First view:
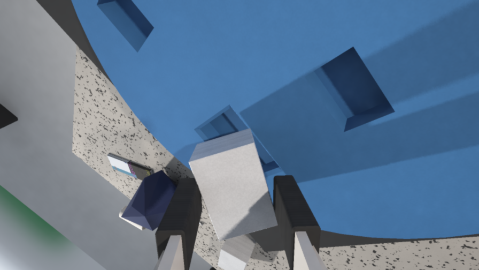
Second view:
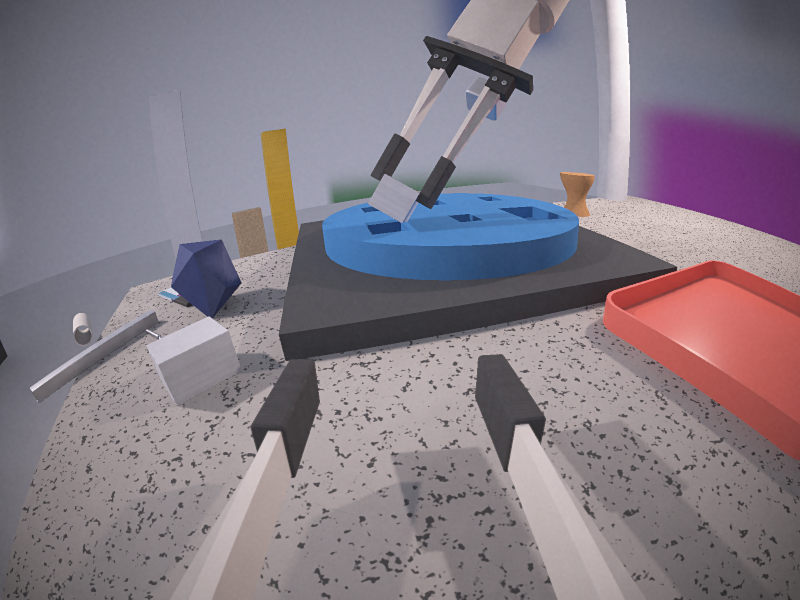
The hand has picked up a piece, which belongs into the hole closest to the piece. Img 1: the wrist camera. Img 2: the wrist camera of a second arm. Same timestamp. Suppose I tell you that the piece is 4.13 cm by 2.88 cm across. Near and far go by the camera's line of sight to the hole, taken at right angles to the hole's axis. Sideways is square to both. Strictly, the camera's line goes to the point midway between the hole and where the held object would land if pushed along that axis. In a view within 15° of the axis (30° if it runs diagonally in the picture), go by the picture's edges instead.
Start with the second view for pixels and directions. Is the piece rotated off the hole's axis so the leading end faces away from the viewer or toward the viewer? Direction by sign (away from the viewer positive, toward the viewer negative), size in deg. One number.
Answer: -5
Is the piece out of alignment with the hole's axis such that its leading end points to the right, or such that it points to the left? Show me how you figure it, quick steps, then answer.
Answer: Leading end at [388, 213]
20 mm back along its center line: [401, 191]
If it were straight, that would be at [386, 188]
The difference has a component of 14.4 px to the right
At about 1.3 px/mm, that's 14.4 / 1.3 = 11.1 mm
Its rear end leans asin(11.1 / 20) = 34° that way, so its leading end points to the left
Answer: left
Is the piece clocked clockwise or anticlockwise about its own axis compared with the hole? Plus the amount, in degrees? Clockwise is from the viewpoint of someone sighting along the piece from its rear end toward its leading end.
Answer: clockwise, 22 degrees
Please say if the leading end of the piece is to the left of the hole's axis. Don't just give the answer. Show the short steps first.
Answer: Leading end at [388, 213], hole at [388, 225]
Gap along the axis ≈ 11.4 mm
Pushed straight in, it lands at [390, 227]
Its miss has a component of 1.5 px to the right
Scale that way ≈ 1.26 px/mm
Offset = 1.5 / 1.26 = 1.2 mm
Answer: no
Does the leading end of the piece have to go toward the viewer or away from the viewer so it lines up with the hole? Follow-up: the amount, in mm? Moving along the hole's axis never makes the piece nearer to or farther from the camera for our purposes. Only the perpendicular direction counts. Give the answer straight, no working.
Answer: away, 6.8 mm
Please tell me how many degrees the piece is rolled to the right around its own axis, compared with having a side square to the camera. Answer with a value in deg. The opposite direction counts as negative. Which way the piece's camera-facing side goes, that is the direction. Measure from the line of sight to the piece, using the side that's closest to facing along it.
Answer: -7
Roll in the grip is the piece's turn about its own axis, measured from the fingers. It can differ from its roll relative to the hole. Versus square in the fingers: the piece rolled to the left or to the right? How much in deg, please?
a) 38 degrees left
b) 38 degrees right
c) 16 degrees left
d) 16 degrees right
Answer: d
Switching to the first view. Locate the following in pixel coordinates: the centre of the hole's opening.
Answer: [236, 149]
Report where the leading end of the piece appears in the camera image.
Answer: [235, 171]
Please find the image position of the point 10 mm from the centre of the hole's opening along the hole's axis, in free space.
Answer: [228, 160]
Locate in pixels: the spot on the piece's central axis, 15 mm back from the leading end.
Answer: [235, 184]
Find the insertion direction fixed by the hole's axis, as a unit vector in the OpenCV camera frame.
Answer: [0.43, -0.55, 0.72]
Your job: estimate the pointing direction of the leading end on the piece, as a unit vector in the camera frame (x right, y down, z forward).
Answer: [-0.02, -0.27, 0.96]
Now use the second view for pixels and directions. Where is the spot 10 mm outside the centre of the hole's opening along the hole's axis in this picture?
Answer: [387, 213]
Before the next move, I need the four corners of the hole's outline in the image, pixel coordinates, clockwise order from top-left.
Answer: [366, 223], [400, 219], [412, 229], [374, 233]
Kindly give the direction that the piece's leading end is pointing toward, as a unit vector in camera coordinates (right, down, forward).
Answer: [-0.49, 0.83, 0.27]
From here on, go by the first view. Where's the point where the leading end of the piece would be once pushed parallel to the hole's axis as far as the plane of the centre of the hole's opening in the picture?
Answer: [244, 158]
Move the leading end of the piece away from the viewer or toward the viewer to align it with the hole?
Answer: toward
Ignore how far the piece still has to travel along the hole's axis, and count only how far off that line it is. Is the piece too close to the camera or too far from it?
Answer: Too far
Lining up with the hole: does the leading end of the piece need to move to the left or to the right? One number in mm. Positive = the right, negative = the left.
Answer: -6.4
